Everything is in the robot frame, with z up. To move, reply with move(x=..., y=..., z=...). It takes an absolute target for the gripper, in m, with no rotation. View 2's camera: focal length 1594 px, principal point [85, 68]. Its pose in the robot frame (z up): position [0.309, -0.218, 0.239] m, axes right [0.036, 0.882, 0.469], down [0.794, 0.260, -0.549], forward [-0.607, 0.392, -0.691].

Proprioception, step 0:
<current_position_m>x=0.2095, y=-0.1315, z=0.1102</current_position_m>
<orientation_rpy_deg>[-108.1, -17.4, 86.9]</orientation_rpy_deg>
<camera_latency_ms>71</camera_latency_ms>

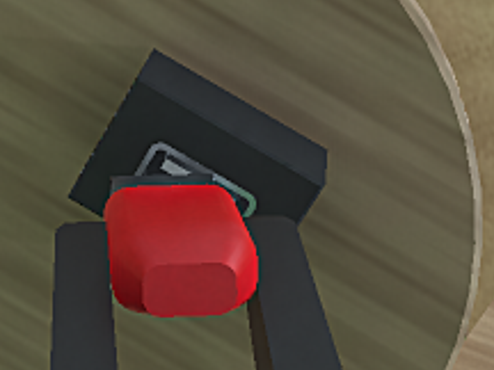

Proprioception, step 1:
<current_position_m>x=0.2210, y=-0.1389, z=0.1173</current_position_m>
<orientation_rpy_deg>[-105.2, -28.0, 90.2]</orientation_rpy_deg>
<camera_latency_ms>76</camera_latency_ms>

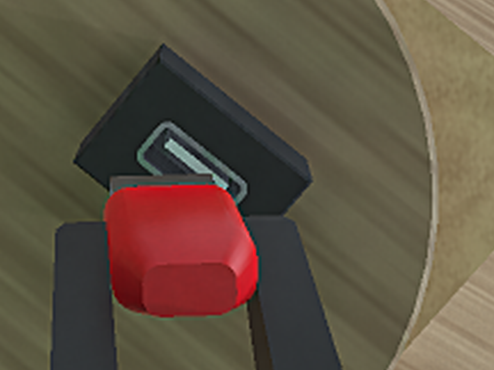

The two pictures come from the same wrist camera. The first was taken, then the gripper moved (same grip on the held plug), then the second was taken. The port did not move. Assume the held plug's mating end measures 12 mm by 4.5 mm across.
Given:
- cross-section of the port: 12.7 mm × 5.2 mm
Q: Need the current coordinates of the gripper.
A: x=0.2210, y=-0.1389, z=0.1173
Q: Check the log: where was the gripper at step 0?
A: x=0.2095, y=-0.1315, z=0.1102
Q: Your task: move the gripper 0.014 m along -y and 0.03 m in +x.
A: move(x=0.2510, y=-0.1529, z=0.1173)
